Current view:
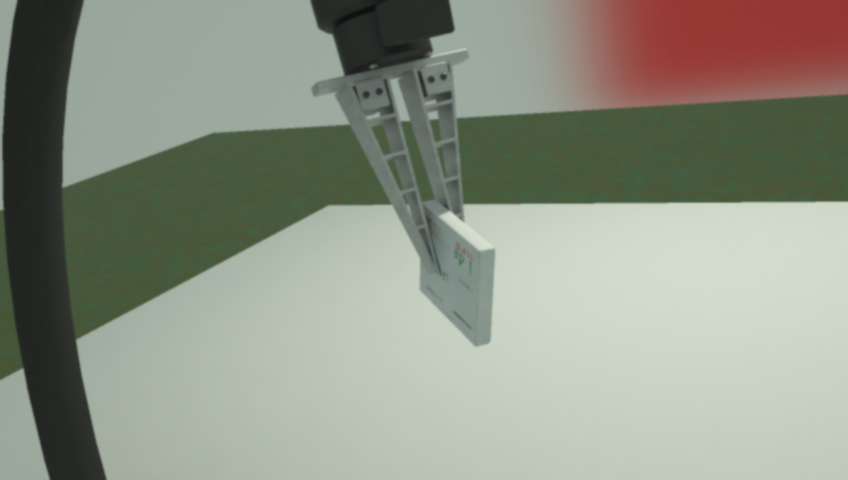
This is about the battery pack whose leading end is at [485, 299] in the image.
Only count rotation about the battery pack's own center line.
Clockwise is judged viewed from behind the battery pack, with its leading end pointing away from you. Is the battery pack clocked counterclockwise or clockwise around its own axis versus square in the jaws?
Counterclockwise

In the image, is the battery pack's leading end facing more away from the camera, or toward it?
Toward

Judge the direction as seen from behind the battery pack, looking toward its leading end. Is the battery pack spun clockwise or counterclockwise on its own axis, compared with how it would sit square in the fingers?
Counterclockwise
